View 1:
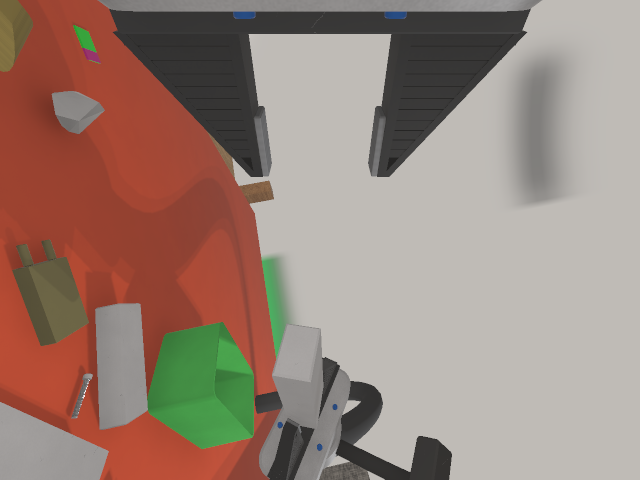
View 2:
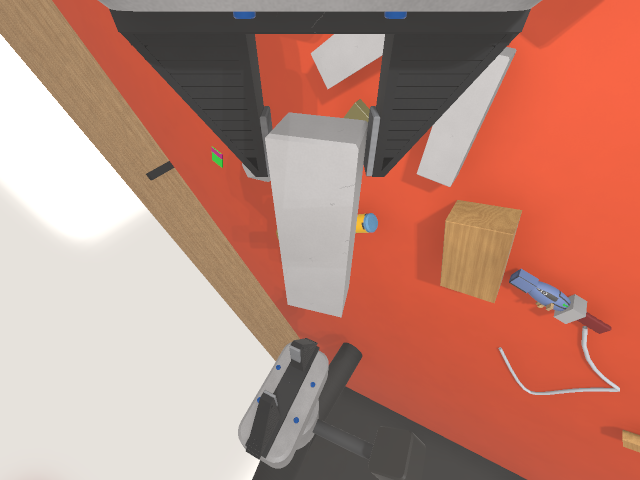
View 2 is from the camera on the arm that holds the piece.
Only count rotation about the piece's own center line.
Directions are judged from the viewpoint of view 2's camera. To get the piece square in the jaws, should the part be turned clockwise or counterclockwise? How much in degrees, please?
15.1° counterclockwise
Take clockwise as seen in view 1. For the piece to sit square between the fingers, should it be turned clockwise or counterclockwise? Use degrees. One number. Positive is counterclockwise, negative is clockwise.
-15.1
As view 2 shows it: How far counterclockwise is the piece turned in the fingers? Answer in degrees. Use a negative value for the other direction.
-15.1
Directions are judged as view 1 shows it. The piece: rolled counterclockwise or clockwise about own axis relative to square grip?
Counterclockwise
